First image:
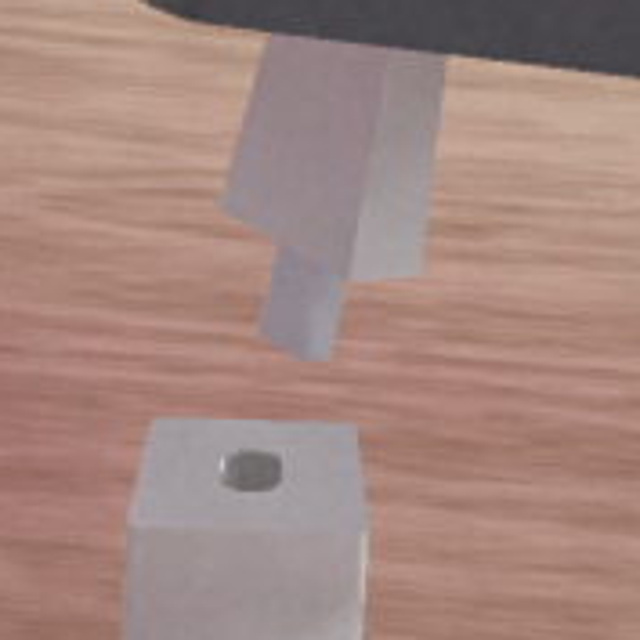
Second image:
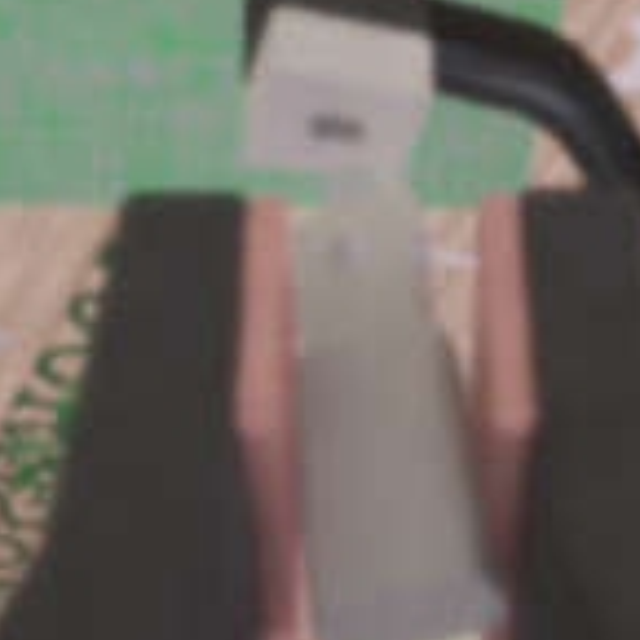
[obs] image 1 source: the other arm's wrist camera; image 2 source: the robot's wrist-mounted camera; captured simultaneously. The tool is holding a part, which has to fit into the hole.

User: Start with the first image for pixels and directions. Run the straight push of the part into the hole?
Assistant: No. Tilt the part's back end 9° to the left, pivoting on its tip. Roll it 39° clockwise, as seen from its back end. Shift the part 1.5 mm to the left. Then slide it straight in.
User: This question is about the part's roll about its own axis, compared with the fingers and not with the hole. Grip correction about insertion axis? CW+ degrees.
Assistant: +21°
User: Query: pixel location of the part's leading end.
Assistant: x=293, y=344
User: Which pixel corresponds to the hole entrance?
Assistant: x=251, y=470
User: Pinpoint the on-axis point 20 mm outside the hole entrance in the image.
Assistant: x=279, y=8
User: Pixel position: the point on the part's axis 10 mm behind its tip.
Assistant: x=341, y=118
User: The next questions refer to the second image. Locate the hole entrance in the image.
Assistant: x=336, y=130
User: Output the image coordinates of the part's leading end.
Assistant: x=345, y=177
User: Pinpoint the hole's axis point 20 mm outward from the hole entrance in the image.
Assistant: x=344, y=369
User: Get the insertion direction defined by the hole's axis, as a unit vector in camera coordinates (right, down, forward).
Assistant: [-0.06, -0.82, 0.57]
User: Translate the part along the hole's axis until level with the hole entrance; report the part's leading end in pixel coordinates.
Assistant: x=343, y=115
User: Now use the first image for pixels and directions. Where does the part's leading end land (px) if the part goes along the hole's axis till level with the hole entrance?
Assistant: x=286, y=471
